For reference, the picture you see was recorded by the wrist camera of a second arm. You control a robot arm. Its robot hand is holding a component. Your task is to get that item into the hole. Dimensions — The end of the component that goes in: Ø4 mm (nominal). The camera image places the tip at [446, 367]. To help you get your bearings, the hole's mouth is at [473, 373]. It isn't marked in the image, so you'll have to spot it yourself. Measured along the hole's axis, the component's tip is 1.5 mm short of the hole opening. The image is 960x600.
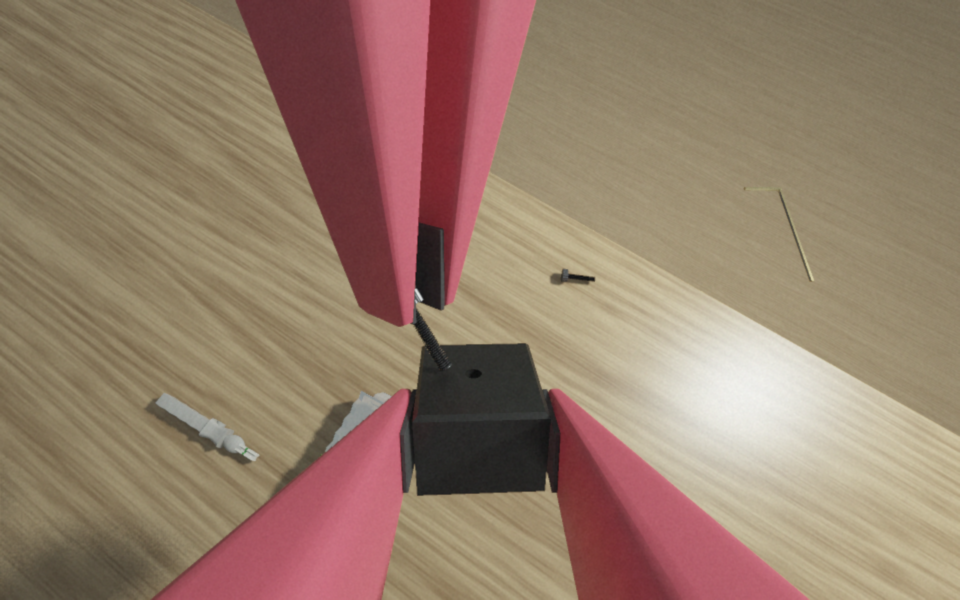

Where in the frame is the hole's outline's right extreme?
[482, 373]
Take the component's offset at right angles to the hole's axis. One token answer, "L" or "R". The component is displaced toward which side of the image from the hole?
L
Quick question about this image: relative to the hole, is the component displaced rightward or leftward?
It's displaced leftward.
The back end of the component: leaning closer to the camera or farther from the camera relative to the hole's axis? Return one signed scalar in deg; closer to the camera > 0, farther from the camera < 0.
-19
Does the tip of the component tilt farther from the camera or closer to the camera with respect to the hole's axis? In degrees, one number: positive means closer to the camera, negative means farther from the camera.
19
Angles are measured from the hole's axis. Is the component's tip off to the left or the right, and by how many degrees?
The right, 30°
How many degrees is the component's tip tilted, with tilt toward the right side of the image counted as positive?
30°
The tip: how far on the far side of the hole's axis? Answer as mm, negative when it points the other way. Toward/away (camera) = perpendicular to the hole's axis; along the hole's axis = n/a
1
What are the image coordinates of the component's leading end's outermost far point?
[447, 365]
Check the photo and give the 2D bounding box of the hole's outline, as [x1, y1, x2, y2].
[464, 369, 482, 378]
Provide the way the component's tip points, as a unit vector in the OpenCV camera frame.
[0.50, 0.86, 0.09]
